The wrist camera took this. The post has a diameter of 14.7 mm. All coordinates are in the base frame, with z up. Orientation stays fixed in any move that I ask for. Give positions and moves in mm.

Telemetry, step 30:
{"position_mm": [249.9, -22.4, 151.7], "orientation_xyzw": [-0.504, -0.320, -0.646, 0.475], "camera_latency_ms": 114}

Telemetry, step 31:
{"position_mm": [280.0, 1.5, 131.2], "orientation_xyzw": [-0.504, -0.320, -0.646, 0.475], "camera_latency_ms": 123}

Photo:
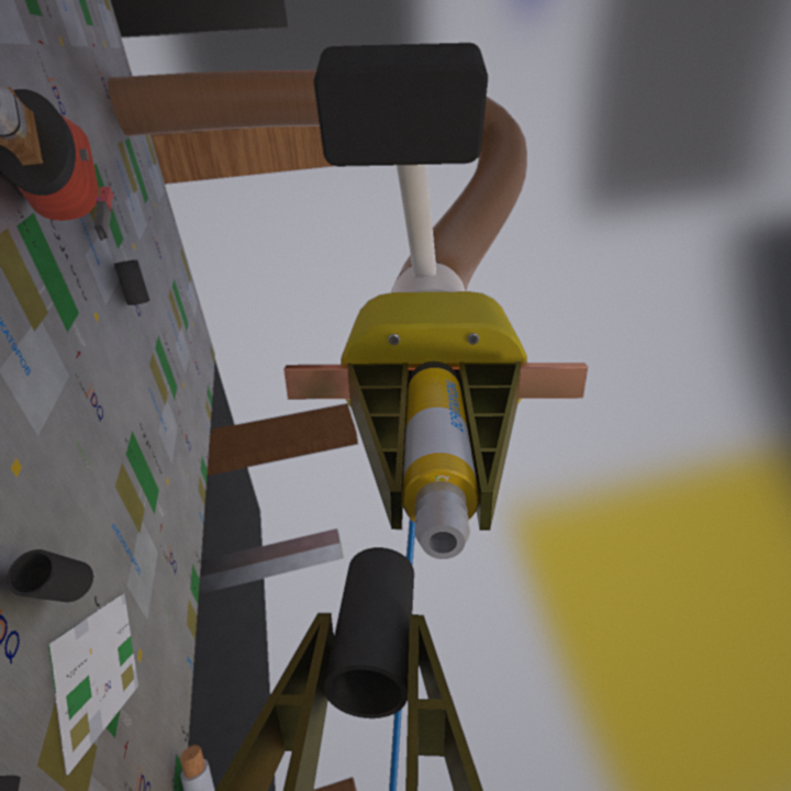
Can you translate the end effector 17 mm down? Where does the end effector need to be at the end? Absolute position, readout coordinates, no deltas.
[280.0, 1.5, 114.2]
